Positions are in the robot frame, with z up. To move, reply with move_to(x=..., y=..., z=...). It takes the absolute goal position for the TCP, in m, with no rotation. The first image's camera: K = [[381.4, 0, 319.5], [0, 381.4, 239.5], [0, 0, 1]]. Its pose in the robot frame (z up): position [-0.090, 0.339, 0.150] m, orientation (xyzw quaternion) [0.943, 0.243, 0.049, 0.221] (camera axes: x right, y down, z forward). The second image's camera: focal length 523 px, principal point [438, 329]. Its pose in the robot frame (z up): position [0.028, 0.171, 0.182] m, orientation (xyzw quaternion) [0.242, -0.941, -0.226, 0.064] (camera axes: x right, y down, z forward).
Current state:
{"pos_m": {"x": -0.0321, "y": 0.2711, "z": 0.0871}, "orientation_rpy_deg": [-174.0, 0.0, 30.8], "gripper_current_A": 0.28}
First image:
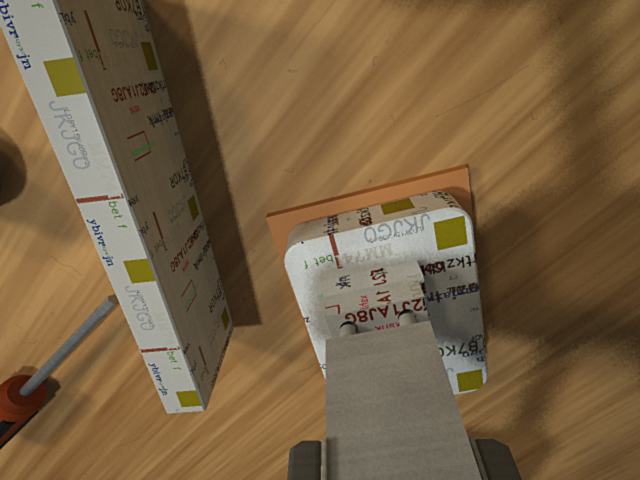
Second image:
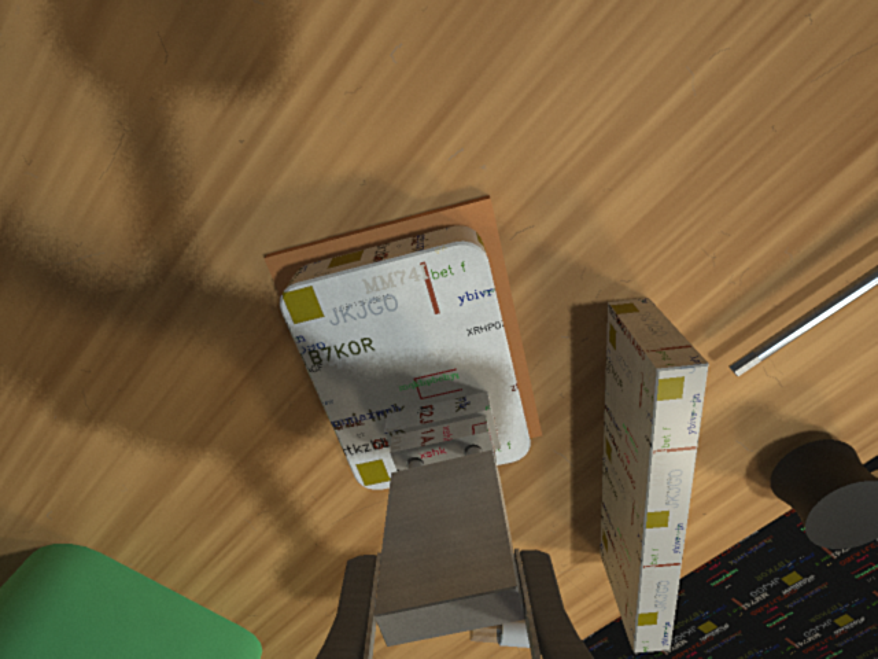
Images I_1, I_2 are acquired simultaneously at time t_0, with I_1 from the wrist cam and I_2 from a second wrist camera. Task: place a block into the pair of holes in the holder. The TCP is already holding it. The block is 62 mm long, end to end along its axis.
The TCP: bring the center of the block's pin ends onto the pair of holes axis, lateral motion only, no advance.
move_to(x=-0.0317, y=0.2712, z=0.0871)
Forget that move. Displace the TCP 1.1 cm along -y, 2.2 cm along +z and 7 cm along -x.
move_to(x=-0.1021, y=0.2601, z=0.1091)
